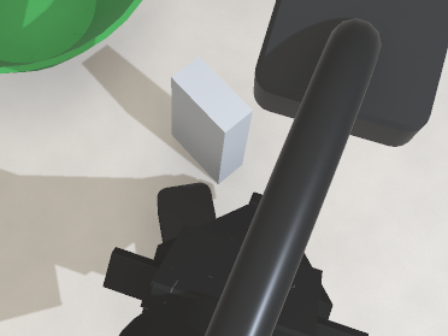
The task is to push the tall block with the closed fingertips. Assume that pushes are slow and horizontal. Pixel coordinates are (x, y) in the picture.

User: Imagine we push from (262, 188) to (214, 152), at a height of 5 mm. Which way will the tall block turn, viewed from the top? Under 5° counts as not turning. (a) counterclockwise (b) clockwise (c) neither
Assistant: c

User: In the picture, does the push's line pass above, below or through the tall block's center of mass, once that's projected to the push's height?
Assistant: Through it

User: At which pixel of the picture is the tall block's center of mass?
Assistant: (209, 123)

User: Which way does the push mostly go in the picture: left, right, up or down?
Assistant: left
